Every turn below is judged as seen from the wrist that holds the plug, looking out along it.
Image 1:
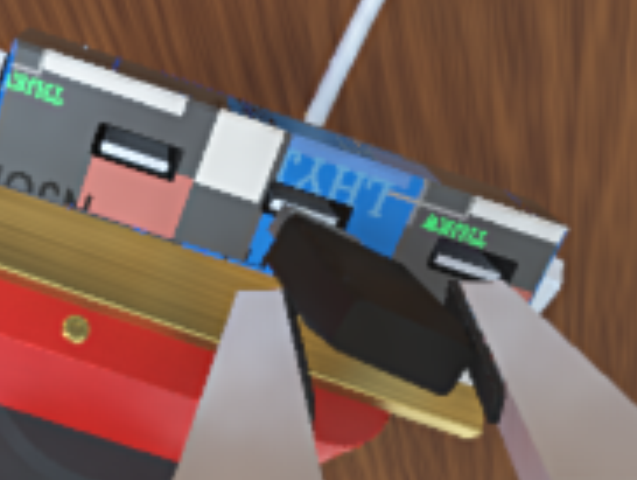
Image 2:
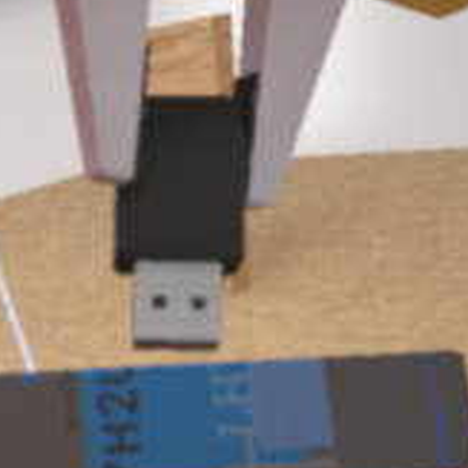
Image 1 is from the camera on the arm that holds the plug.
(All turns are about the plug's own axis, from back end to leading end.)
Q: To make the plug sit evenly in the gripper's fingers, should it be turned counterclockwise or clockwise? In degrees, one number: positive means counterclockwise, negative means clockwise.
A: 29
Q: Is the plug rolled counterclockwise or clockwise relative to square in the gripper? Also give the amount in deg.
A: clockwise, 29°
